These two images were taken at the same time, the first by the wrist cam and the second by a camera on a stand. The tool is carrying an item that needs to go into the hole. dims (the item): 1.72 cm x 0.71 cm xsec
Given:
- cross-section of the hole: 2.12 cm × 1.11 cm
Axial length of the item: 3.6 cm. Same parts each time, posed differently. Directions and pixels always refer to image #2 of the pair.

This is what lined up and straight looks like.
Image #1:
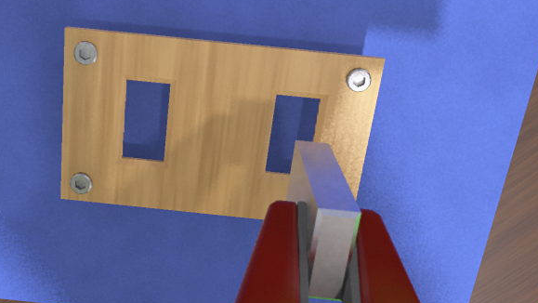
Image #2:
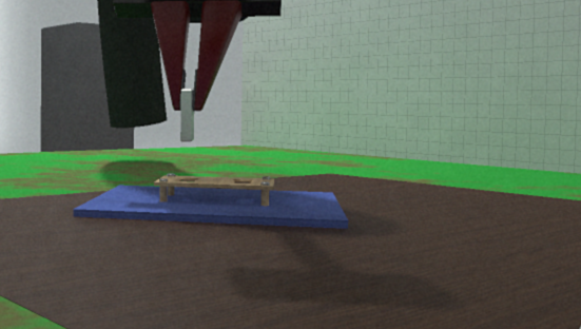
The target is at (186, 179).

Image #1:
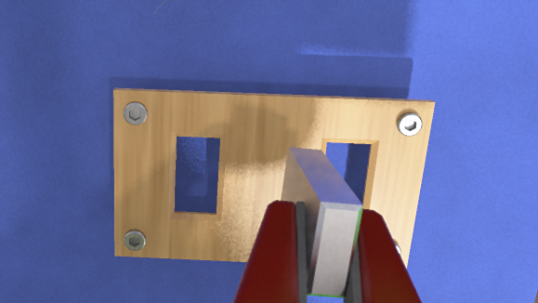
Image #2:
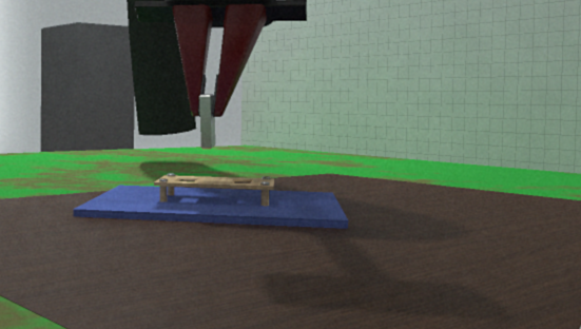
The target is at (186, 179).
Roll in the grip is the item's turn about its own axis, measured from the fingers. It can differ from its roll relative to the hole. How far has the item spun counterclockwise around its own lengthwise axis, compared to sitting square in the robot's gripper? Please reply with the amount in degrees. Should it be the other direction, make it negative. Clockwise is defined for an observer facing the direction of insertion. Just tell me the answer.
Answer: 0
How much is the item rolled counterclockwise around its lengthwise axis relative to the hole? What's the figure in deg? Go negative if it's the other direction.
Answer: -3
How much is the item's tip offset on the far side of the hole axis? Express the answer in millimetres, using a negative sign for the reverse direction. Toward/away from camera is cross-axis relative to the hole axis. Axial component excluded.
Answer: -10.1
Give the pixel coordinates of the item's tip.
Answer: (208, 147)
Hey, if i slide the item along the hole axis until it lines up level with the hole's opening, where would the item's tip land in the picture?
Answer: (208, 181)
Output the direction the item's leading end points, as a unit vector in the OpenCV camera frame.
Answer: [0.04, 1.00, 0.09]

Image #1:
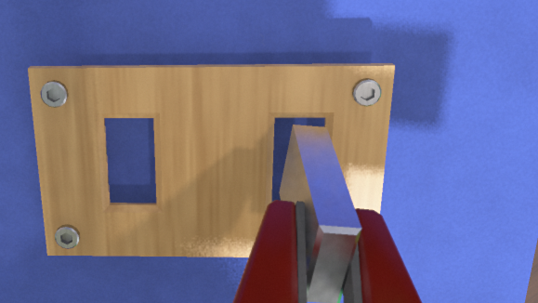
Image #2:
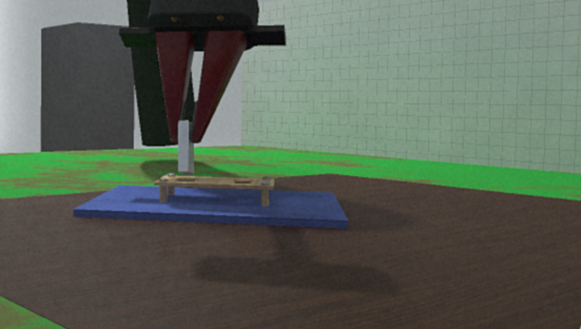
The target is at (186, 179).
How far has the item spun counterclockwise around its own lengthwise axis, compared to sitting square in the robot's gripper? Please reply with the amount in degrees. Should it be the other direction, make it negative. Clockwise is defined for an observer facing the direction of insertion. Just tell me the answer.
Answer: 0
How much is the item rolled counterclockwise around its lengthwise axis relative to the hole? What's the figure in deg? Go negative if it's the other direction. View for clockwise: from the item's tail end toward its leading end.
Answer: -6
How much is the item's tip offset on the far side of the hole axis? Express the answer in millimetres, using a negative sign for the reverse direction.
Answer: -3.0
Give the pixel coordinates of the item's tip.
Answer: (186, 173)
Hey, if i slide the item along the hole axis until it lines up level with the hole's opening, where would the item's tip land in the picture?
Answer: (186, 180)
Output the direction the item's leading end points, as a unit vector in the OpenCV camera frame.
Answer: [-0.02, 0.99, -0.16]
